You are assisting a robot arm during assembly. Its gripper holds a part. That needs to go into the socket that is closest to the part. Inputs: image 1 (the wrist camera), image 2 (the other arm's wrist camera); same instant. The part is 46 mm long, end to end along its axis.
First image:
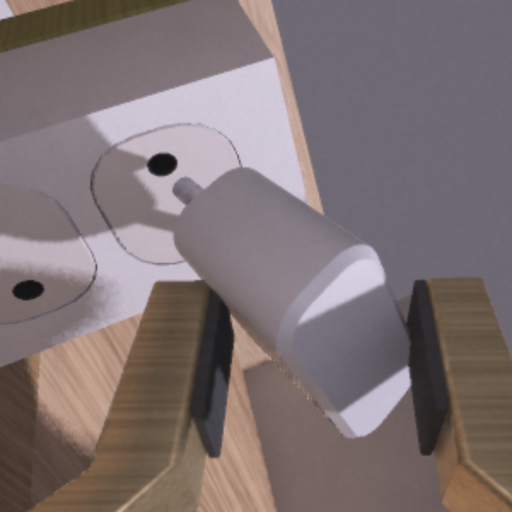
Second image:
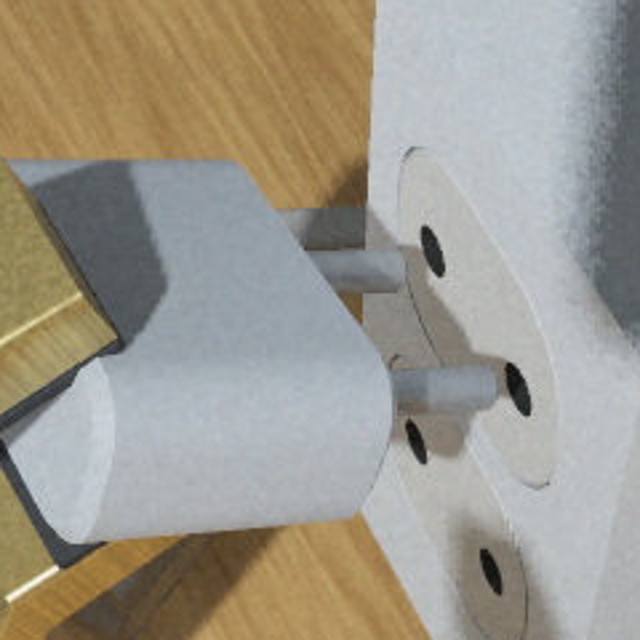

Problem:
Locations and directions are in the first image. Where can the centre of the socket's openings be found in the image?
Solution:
(177,199)
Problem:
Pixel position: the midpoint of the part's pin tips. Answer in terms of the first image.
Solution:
(204,216)
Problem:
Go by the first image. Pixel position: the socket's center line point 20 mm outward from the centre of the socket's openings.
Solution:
(193,271)
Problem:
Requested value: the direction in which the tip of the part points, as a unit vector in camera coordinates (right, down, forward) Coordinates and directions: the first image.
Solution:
[-0.66, -0.34, 0.67]
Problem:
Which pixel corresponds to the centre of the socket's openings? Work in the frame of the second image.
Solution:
(474,318)
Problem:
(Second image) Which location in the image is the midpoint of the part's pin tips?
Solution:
(442,327)
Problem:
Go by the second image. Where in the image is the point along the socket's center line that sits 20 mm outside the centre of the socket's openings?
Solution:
(290,385)
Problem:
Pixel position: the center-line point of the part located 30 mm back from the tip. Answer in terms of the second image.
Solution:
(165,338)
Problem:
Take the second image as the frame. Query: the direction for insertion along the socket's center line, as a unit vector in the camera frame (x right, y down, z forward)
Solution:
[0.92, -0.35, 0.21]
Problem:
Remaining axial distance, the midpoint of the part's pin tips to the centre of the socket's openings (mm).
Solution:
5.0 mm
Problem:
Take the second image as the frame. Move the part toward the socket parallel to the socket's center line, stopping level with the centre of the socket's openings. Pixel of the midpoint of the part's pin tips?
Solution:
(488,311)
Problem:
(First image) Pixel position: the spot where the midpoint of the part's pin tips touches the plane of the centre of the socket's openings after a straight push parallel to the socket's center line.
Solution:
(200,201)
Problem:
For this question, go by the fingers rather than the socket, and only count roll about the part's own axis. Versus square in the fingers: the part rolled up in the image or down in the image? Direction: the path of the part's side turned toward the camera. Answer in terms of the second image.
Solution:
Up
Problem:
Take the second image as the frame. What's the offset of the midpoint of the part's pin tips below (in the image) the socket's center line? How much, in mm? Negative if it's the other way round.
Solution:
-0.3
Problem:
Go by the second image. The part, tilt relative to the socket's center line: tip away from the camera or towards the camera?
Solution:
Away
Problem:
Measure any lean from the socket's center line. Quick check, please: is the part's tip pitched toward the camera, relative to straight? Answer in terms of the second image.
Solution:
No
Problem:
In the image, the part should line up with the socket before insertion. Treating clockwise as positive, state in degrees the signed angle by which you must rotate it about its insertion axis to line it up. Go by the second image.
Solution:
+10°
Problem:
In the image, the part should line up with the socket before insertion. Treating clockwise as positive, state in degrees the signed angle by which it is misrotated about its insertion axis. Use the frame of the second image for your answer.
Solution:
-10°
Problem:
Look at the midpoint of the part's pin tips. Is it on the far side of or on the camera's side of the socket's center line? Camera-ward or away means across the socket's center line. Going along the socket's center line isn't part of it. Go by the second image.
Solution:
Camera's side
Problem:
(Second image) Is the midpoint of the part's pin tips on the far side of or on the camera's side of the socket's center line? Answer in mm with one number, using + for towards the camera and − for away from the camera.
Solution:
4.6
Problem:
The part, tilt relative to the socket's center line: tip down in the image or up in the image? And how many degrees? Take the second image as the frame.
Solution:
Down, 14°
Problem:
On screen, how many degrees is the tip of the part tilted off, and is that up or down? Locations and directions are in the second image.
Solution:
14°, down
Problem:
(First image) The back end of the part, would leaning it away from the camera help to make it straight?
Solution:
Yes
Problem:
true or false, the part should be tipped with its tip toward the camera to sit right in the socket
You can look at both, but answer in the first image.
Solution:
true
